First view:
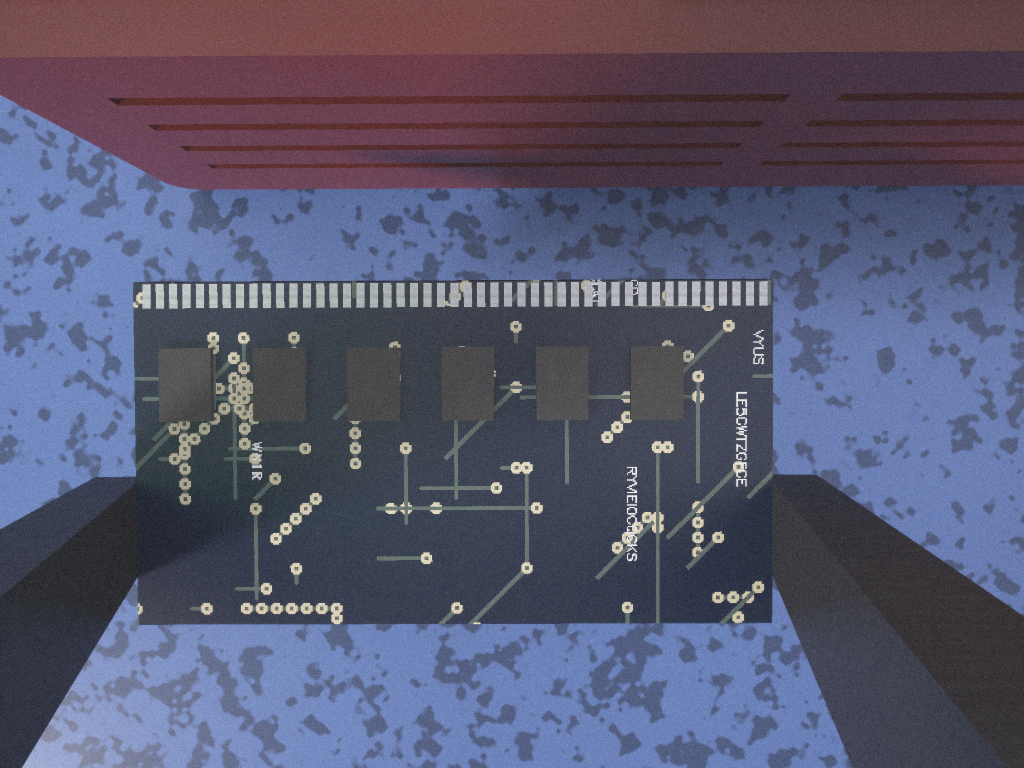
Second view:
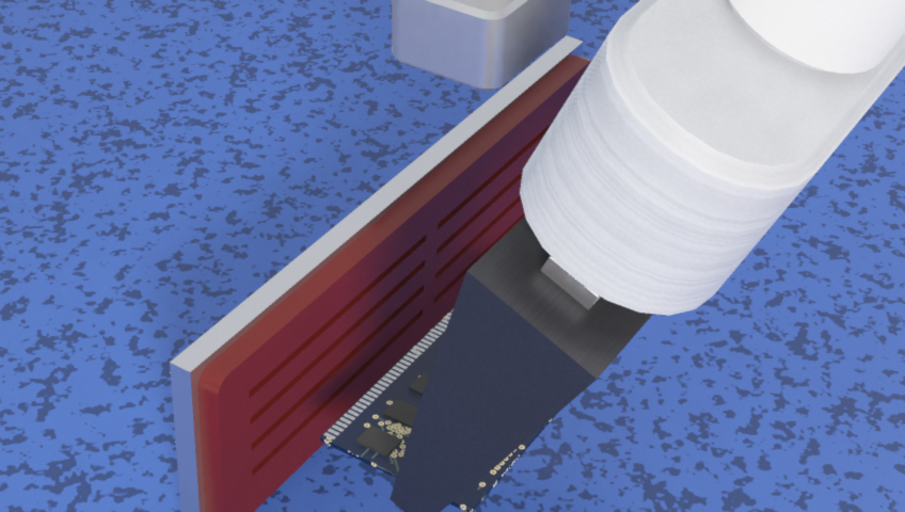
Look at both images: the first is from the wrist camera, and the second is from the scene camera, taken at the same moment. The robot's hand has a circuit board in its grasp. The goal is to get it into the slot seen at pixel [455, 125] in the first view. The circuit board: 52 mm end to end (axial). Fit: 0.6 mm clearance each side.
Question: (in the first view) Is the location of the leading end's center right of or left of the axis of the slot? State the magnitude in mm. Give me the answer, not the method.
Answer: left, 0.6 mm

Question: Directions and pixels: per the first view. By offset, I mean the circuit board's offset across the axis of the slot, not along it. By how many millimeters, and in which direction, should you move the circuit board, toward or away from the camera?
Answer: 6.2 mm away from the camera

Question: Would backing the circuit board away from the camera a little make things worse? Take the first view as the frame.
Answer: No

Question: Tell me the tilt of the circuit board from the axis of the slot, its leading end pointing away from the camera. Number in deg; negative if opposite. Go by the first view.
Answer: 0

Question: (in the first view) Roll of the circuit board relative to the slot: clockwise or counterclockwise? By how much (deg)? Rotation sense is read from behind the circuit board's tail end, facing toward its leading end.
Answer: 0 deg

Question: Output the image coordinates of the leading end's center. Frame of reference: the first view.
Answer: [452, 280]

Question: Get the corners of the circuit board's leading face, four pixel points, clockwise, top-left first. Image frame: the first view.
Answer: [149, 281], [756, 278], [753, 279], [154, 282]

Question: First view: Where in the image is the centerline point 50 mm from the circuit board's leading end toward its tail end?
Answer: [454, 611]

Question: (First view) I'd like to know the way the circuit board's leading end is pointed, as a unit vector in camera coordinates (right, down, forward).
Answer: [0.00, -1.00, -0.02]

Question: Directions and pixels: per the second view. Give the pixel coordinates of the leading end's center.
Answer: [409, 351]

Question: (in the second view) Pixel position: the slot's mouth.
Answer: [343, 337]

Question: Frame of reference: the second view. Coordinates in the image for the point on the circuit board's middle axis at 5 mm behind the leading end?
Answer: [423, 357]

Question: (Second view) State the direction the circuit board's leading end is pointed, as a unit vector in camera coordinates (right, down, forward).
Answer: [-0.85, -0.35, 0.39]

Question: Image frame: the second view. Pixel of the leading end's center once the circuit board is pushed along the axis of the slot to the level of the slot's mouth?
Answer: [343, 322]

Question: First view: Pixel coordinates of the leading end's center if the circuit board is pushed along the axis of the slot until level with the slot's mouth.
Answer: [451, 111]
